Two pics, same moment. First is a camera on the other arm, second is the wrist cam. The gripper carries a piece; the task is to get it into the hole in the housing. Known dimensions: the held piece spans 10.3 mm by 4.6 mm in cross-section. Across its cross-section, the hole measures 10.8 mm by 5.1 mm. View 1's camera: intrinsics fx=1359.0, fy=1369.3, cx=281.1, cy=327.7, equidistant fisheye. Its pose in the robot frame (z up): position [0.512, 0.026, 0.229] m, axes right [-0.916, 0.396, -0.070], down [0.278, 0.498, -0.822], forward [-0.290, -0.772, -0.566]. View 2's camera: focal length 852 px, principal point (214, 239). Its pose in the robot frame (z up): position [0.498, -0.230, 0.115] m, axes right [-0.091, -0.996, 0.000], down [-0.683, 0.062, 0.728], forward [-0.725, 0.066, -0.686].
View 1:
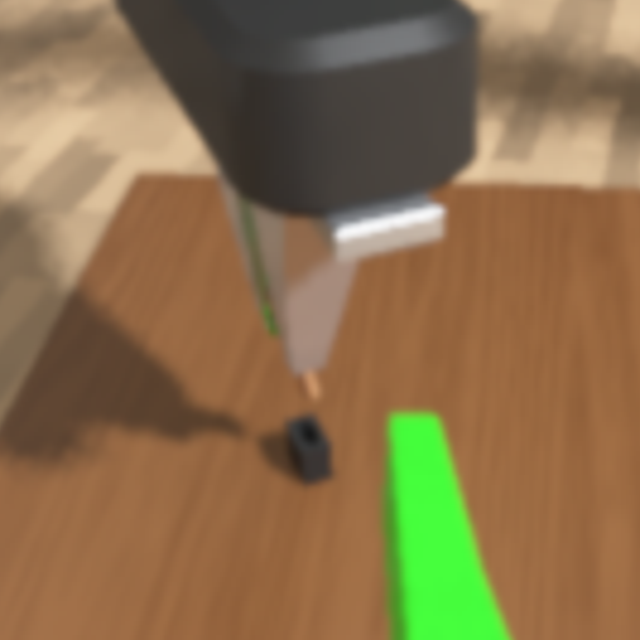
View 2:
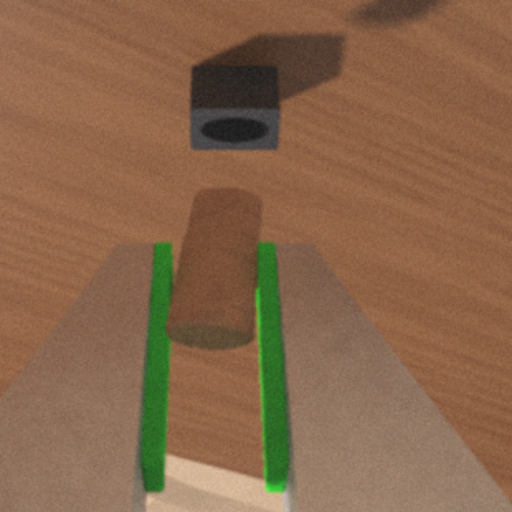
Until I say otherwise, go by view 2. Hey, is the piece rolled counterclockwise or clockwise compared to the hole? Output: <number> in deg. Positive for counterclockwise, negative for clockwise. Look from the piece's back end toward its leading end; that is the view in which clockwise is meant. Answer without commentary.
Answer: 0.0
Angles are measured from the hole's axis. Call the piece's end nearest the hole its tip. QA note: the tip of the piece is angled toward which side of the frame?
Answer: Right
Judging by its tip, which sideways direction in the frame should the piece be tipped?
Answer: Left
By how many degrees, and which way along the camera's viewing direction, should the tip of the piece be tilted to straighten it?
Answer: 13.4° toward the camera
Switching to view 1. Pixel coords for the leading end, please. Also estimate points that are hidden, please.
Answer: (308, 387)
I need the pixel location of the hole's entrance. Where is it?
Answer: (307, 432)
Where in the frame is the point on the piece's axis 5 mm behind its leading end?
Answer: (303, 373)
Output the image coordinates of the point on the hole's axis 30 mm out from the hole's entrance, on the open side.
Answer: (300, 335)
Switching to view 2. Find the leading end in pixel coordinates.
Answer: (227, 199)
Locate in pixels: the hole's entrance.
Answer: (234, 130)
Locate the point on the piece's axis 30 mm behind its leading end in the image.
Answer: (209, 332)
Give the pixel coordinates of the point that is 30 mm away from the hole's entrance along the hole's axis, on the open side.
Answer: (238, 275)
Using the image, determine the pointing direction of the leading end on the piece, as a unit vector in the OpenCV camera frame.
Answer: [0.08, -0.55, 0.83]
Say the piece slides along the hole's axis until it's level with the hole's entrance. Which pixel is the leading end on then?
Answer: (226, 133)
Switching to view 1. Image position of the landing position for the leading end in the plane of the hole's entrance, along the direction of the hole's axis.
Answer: (311, 434)
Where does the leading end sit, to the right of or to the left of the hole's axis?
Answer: Right
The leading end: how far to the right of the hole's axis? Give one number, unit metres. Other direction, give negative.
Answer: +0.0010
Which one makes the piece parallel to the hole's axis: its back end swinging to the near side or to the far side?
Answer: Far side
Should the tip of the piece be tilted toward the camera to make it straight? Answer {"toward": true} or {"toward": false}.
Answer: {"toward": true}
